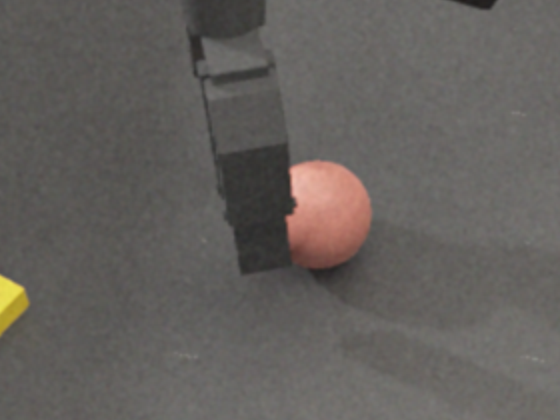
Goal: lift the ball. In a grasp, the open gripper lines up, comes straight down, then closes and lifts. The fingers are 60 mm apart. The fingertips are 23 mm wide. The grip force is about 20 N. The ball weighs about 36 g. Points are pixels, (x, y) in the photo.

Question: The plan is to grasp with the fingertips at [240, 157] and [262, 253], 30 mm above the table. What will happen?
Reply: A finger catches its edge, and pushes it aside.
